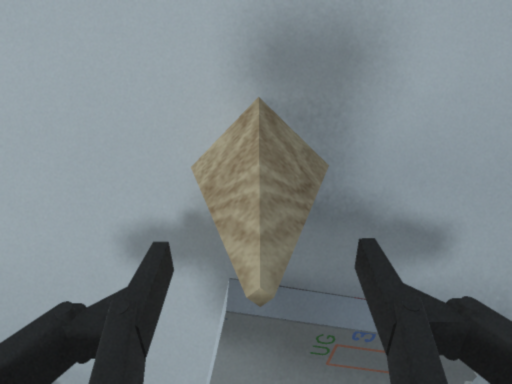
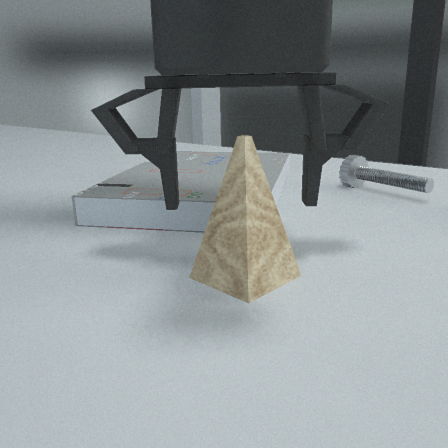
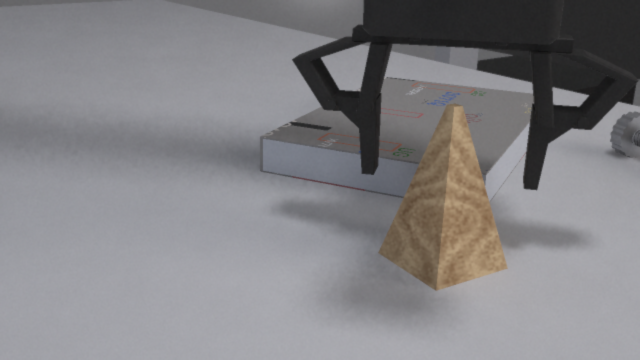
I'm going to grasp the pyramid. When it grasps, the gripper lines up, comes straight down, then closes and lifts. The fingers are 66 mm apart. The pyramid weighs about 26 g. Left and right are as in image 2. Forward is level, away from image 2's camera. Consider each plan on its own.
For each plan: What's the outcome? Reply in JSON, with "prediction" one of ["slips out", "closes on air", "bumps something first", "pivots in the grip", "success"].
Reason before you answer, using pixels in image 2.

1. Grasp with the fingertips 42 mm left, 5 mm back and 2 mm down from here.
Open fingertips: (96, 213) and (223, 210)
Their height above the table: 31 mm
Way in: a finger hits the pyramid at (234, 188).
Answer: {"prediction": "bumps something first"}

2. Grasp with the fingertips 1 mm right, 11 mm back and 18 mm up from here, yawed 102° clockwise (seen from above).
Open fingertips: (232, 190) and (252, 162)
Their height above the table: 51 mm
Way in: clear.
The fingers overlap it by 20 mm from their tips.
Width at the pads: 19 mm
Once gripped, the pads press on it about 20° from head-on.
Weight: about 26 g
Center of mass: (245, 240), 1 mm horizontally from the middle of where it's gripped
The pads can hold that.
Answer: {"prediction": "success"}

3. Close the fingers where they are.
Open fingertips: (178, 206) and (303, 203)
Their height above the table: 33 mm
Way in: clear.
The fingers overlap it by 9 mm from their tips.
They meet a corner or a slope.
That's too steep for friction to hold.
Answer: {"prediction": "slips out"}

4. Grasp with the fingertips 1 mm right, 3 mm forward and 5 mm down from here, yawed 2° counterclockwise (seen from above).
Open fingertips: (180, 214) and (303, 210)
Their height above the table: 27 mm
Way in: clear.
The fingers overlap it by 10 mm from their tips.
They meet a corner or a slope.
That's too steep for friction to hold.
Answer: {"prediction": "slips out"}

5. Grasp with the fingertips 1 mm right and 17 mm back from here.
Open fingertips: (177, 215) and (311, 212)
Their height above the table: 33 mm
Way in: clear.
The fingers overlap it by 38 mm from their tips.
Width at the pads: 33 mm
Once gripped, the pads press on it about 20° from head-on.
Weight: about 26 g
Center of mass: (245, 240), 2 mm horizontally from the middle of where it's gripped
The pads can hold that.
Answer: {"prediction": "success"}

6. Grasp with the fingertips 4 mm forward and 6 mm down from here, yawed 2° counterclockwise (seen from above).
Open fingertips: (180, 215) and (302, 211)
Their height above the table: 26 mm
Way in: clear.
The fingers overlap it by 7 mm from their tips.
They meet a corner or a slope.
That's too steep for friction to hold.
Answer: {"prediction": "slips out"}

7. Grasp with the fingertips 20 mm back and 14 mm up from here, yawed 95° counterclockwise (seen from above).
Open fingertips: (233, 174) and (253, 207)
Their height above the table: 46 mm
Way in: clear.
The fingers overlap it by 24 mm from their tips.
Width at the pads: 22 mm
Once gripped, the pads press on it about 20° from head-on.
Weight: about 26 g
Center of mass: (245, 240), 1 mm horizontally from the middle of where it's gripped
The pads can hold that.
Answer: {"prediction": "success"}

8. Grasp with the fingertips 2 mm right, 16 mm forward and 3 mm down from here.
Open fingertips: (185, 203) and (302, 201)
Their height above the table: 29 mm
Way in: clear.
Between the pads: nothing. They close 11 mm to the side of it.
Answer: {"prediction": "closes on air"}
